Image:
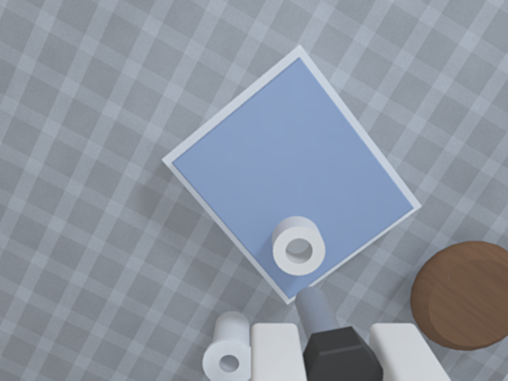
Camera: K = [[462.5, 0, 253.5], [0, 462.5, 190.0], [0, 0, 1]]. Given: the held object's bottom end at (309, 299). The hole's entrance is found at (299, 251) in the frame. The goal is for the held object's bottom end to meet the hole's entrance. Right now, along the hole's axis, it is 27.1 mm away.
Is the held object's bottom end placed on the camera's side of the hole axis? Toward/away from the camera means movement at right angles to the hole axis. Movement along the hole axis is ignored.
No
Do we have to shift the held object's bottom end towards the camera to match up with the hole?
Yes
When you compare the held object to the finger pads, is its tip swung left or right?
Left
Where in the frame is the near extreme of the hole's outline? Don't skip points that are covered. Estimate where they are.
(295, 238)
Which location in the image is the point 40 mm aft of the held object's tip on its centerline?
(341, 373)
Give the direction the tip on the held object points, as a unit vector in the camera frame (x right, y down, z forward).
[-0.08, -0.23, 0.97]
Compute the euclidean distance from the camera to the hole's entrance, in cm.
18.0 cm
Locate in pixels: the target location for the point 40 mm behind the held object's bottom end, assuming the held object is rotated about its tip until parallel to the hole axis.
(328, 374)
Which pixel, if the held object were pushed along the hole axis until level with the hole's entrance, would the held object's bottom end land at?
(301, 266)
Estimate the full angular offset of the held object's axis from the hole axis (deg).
5°
